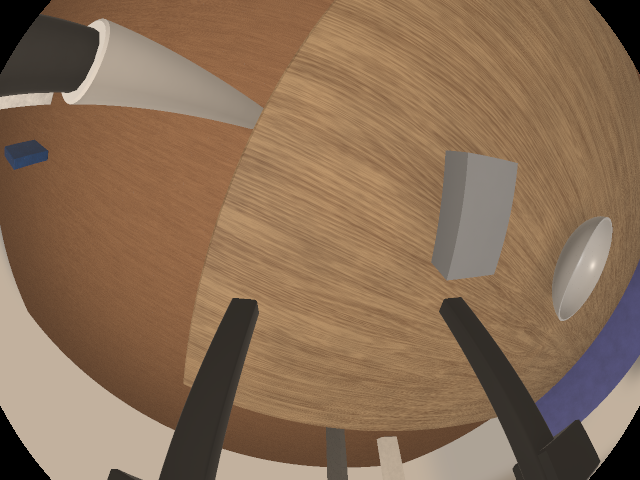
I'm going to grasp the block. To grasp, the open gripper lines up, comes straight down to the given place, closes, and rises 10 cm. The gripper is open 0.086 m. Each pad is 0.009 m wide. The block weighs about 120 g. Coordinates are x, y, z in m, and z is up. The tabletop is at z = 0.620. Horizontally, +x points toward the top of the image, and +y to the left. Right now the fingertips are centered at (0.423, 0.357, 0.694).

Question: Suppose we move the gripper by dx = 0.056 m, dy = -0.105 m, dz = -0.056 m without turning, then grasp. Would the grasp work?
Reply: Yes.

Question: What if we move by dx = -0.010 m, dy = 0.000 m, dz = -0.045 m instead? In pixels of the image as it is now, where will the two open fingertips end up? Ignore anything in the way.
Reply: (276, 272) and (407, 274)

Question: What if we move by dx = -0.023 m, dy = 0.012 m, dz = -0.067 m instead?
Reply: (267, 271) and (379, 274)
